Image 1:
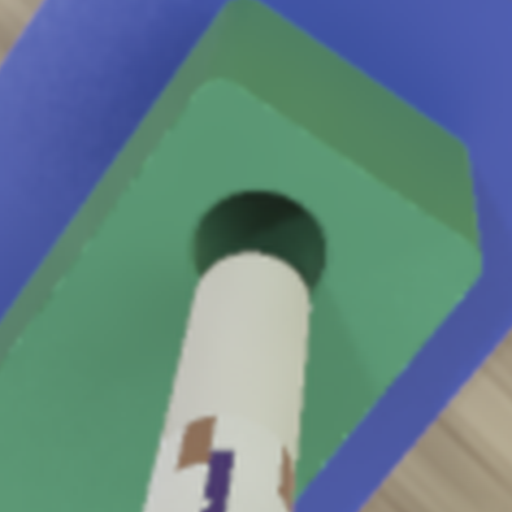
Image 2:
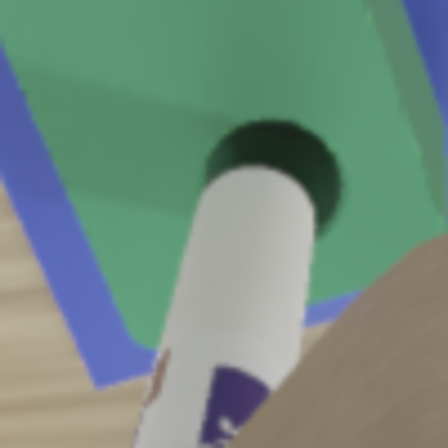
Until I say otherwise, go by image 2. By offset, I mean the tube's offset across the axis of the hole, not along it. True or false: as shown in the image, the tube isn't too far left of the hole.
False
